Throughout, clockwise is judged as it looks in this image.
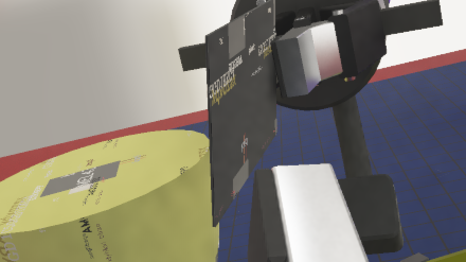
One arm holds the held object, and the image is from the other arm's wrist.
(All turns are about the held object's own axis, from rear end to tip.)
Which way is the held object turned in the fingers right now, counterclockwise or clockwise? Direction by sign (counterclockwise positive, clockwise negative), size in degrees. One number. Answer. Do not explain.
-11

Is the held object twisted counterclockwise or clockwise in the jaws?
Clockwise

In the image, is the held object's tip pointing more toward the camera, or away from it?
Toward
